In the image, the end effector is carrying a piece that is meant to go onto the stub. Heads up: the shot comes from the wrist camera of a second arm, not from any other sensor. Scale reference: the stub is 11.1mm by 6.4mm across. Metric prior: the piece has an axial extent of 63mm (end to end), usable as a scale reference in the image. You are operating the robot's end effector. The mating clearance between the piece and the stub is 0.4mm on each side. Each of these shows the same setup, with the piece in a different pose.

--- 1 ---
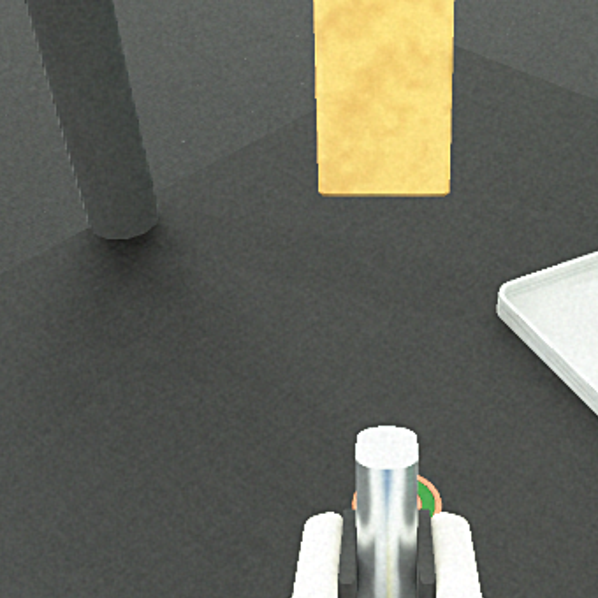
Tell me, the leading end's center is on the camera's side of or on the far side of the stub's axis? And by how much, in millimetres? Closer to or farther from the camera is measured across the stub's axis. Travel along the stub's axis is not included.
0 mm

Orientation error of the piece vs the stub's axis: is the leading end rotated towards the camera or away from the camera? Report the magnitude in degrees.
0 degrees

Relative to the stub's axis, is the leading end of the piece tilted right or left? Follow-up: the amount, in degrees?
0 degrees
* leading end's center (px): [384, 181]
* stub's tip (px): [386, 446]
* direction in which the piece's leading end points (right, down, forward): [0.00, 0.92, 0.40]

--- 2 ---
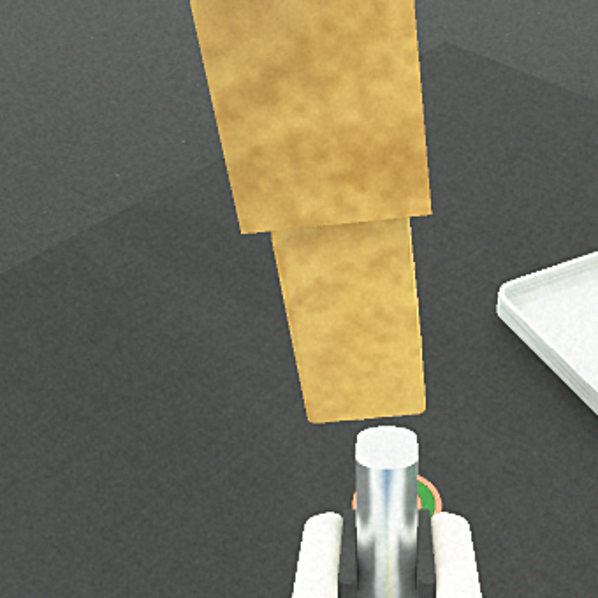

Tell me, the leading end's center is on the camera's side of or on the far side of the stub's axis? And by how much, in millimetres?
0 mm

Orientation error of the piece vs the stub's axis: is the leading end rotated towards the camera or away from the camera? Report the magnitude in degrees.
away, 17 degrees

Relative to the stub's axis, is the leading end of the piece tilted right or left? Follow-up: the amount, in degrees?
right, 6 degrees
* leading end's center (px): [366, 370]
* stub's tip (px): [386, 446]
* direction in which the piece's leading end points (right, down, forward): [0.10, 0.76, 0.64]
